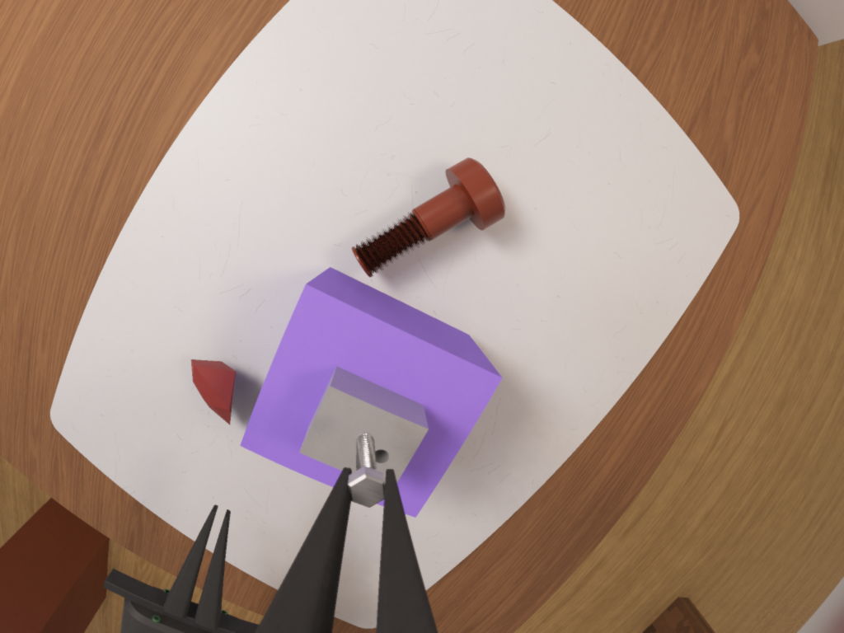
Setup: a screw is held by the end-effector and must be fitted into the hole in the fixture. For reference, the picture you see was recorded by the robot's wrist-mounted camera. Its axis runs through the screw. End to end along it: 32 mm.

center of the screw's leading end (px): [365, 440]
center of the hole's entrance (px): [381, 456]
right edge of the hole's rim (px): [389, 456]
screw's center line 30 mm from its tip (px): [367, 488]
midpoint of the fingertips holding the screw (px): [369, 479]
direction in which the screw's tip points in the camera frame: [-0.13, -0.15, 0.98]
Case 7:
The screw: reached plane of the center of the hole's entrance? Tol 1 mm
no
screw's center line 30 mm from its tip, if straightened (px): [361, 493]
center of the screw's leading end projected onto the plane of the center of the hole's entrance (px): [367, 415]
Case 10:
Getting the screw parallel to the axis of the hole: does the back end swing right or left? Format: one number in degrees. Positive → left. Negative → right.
3
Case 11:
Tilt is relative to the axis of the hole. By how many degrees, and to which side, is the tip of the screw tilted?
3° to the left
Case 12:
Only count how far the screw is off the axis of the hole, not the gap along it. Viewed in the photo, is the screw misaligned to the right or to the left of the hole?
Left
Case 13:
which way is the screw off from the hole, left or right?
left
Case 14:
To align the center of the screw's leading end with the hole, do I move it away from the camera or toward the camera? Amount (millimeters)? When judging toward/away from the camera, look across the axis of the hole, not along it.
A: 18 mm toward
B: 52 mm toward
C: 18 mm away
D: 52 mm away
C
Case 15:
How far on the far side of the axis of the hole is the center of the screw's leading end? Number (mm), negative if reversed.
-18
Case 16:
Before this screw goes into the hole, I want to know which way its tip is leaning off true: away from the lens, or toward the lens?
Away from the lens
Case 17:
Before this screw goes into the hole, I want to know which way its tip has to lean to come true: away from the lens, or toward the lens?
Toward the lens
